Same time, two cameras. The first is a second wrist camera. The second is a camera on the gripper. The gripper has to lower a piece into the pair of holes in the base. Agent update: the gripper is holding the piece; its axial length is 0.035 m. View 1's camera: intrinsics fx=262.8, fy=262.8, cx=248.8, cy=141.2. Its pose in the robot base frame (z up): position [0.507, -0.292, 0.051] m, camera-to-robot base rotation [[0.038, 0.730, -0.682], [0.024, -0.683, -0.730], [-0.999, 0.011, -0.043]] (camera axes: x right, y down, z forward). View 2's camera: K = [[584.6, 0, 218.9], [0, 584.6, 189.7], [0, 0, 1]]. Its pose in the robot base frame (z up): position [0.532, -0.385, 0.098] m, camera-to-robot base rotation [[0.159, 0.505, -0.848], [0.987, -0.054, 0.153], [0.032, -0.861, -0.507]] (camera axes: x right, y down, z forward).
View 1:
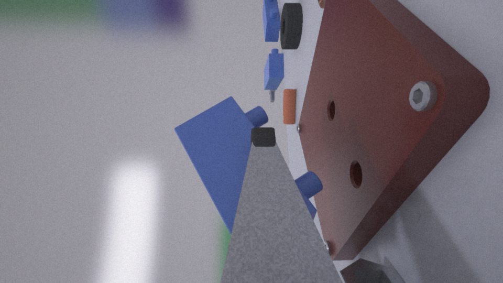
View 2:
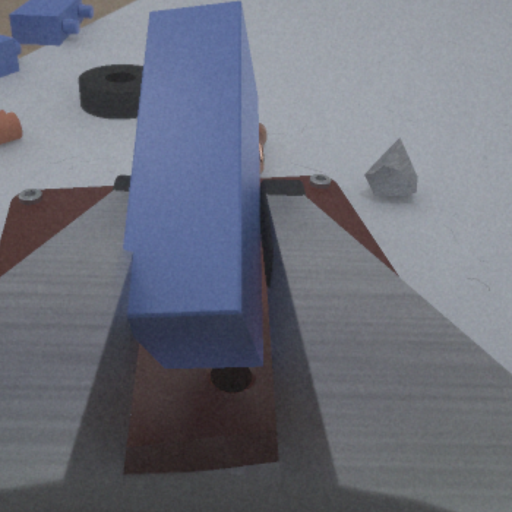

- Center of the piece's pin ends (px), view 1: (288, 143)
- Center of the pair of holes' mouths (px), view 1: (341, 138)
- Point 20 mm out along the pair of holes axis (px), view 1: (292, 139)
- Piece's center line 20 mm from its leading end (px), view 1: (244, 171)
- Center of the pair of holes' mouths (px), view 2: (217, 311)
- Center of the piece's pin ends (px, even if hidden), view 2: (224, 237)
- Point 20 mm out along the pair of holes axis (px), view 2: (220, 237)
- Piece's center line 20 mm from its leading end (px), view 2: (205, 185)
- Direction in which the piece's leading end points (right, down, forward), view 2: [0.17, 0.51, 0.85]
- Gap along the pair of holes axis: 22.0 mm
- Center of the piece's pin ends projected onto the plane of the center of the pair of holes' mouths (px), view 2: (220, 320)
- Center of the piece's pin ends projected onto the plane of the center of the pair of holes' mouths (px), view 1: (344, 143)
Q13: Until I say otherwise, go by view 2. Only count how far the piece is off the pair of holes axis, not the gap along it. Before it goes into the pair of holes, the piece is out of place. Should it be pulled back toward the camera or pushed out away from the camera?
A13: Pushed out
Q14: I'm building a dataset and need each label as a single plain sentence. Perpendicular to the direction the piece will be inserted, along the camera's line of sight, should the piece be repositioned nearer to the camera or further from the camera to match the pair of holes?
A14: It should be repositioned further from the camera.
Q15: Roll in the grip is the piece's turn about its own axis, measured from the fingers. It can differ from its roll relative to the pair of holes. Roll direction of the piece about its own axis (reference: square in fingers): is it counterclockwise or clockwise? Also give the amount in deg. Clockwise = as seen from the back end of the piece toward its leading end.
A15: 0 deg
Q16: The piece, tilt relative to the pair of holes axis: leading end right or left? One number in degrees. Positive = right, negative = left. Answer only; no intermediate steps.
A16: 10
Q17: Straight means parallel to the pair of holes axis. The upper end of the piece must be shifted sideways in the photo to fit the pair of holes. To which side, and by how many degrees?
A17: Right, 10°
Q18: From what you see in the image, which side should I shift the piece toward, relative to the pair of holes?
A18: The left
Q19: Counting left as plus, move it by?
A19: 0.8 mm
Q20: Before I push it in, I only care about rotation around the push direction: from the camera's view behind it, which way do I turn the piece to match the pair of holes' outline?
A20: Counterclockwise
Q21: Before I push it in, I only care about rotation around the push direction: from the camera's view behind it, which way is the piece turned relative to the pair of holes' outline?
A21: Clockwise
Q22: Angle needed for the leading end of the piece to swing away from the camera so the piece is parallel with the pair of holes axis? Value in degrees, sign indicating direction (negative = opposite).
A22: -29
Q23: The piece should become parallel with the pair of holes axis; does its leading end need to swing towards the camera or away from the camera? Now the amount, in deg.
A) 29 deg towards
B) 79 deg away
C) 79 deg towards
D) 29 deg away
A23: A
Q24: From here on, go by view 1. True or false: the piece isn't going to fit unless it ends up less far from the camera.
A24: False
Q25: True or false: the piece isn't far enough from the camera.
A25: True
